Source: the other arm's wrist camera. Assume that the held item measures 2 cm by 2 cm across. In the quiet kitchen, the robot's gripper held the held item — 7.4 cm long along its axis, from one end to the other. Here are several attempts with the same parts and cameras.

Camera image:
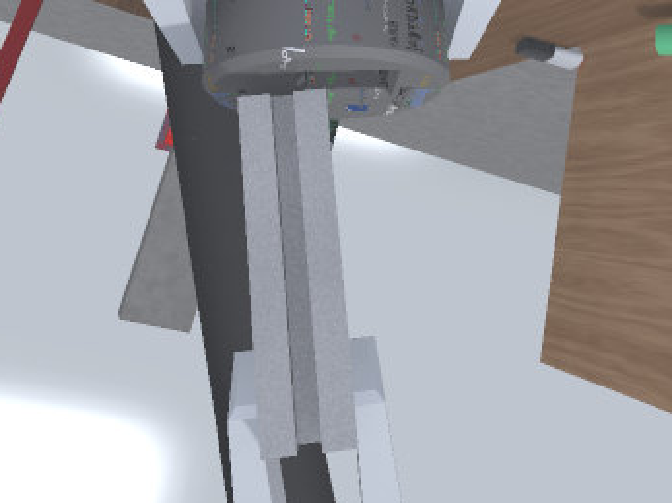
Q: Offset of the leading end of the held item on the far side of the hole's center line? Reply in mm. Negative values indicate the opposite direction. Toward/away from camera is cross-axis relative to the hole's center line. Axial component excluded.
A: -1.7

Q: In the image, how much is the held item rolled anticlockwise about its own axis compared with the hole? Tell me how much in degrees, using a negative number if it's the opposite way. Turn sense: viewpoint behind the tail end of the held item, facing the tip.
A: 0

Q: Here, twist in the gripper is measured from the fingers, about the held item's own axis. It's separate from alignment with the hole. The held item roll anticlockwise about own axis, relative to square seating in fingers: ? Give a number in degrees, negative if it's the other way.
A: 0

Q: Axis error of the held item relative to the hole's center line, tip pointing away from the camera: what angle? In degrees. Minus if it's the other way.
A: -9

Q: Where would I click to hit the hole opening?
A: [346, 85]

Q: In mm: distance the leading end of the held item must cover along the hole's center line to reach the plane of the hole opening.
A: 3.4 mm

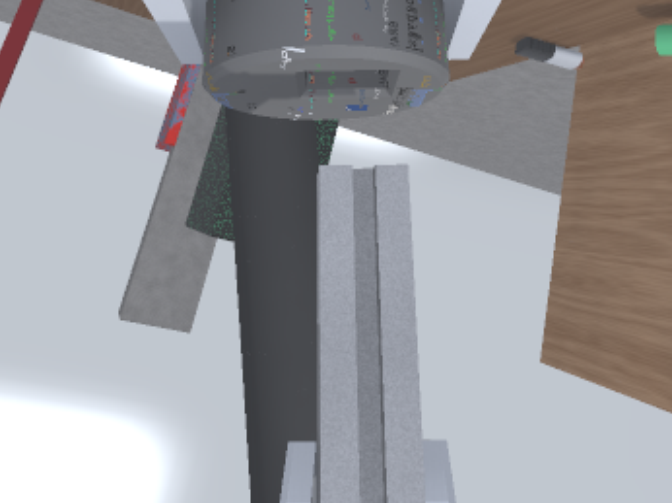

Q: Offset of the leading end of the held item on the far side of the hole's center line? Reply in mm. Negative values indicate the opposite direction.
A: 1.5

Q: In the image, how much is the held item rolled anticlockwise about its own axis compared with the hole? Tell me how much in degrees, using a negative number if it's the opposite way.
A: -3

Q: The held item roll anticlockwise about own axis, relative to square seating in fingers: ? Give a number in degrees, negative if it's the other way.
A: -7

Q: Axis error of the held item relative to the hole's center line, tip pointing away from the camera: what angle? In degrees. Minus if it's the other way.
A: -1

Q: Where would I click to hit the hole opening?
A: [346, 85]

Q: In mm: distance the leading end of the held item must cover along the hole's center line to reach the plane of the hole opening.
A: 20.9 mm

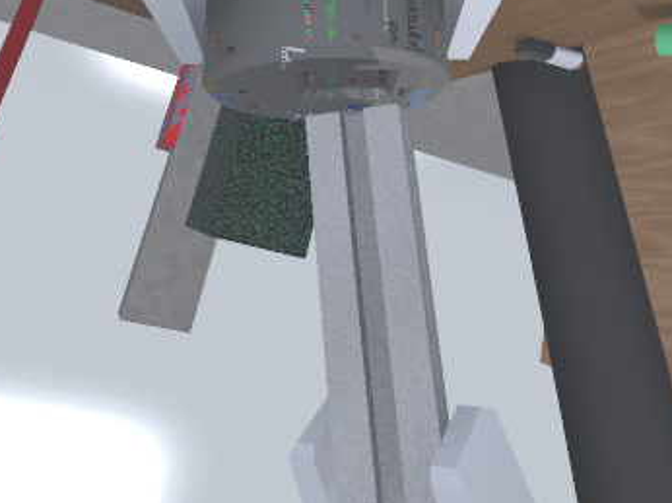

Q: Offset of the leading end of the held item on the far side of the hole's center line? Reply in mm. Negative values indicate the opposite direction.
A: -11.5

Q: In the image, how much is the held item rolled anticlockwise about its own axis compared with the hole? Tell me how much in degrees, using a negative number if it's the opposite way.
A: 14

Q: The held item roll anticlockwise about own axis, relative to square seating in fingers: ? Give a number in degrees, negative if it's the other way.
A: -23

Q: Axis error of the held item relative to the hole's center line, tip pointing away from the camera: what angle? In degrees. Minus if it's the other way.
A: -2

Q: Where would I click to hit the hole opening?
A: [346, 85]

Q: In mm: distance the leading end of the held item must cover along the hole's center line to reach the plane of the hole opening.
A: 10.9 mm

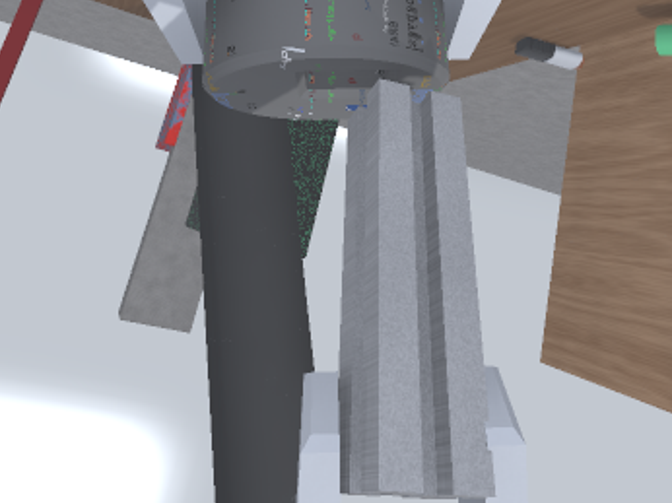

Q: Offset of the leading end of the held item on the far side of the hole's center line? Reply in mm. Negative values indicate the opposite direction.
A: -4.4

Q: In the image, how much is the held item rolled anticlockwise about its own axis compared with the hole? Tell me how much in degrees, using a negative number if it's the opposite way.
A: -19

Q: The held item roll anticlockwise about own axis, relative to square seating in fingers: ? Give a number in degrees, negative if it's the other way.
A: -19

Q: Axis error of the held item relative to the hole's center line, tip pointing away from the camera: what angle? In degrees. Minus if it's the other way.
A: 17

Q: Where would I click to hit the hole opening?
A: [346, 85]

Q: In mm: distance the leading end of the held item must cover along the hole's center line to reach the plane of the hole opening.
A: 7.7 mm

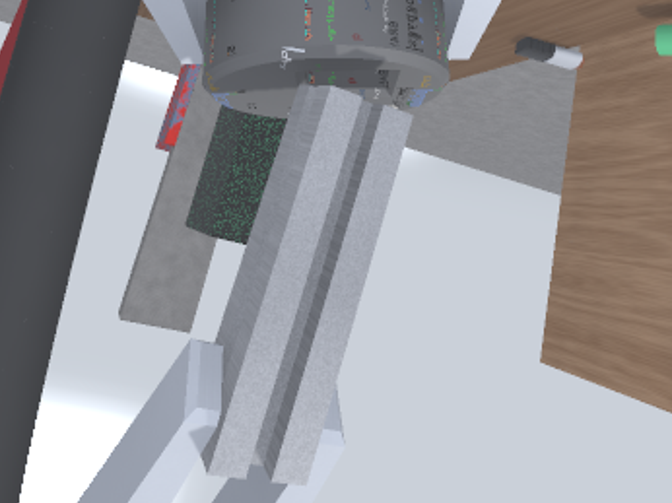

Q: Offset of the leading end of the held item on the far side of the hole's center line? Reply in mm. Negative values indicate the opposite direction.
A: -13.9

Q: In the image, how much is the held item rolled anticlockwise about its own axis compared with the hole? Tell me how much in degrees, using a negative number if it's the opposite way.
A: -24

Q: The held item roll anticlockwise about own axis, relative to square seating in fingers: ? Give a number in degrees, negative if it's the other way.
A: -2

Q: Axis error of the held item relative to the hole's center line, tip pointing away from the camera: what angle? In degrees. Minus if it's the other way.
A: -8

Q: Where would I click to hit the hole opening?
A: [346, 85]

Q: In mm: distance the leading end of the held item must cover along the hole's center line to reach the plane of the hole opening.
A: 7.3 mm

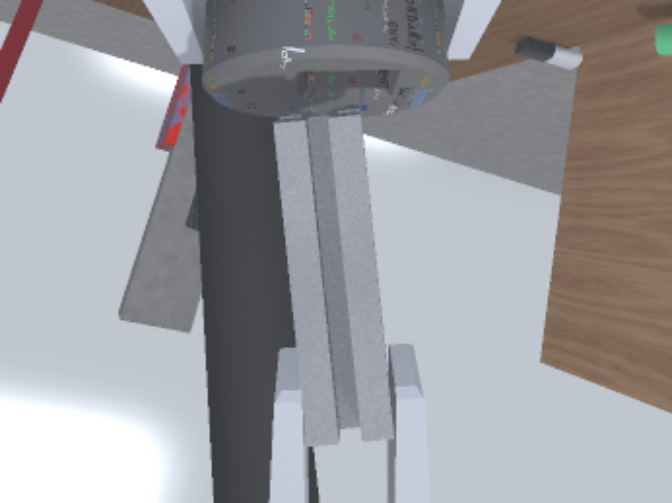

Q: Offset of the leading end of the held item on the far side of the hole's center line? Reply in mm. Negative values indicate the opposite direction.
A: 0.4

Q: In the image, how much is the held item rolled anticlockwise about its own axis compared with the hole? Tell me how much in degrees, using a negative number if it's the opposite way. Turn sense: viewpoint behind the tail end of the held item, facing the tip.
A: 4

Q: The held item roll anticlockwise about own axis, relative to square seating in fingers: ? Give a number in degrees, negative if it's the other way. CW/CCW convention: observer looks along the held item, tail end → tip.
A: 3

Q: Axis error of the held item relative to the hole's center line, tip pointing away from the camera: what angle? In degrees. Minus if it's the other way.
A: -20

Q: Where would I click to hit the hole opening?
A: [346, 85]

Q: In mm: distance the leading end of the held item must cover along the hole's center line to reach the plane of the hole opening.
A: 7.0 mm
